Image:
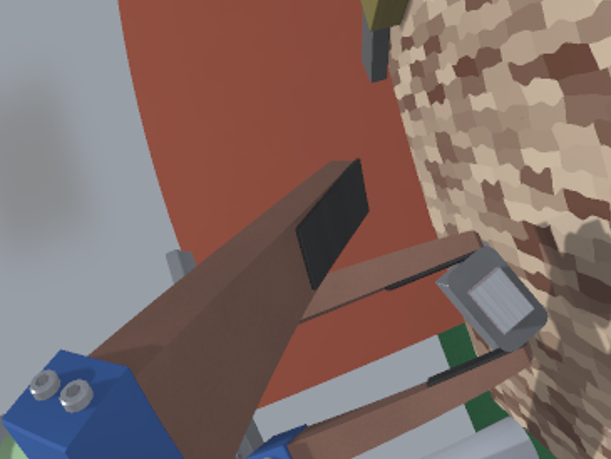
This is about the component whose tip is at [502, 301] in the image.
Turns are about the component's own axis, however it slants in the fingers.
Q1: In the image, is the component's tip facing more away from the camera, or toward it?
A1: Toward
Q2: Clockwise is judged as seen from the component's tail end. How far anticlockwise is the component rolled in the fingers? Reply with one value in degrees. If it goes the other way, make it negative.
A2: -17
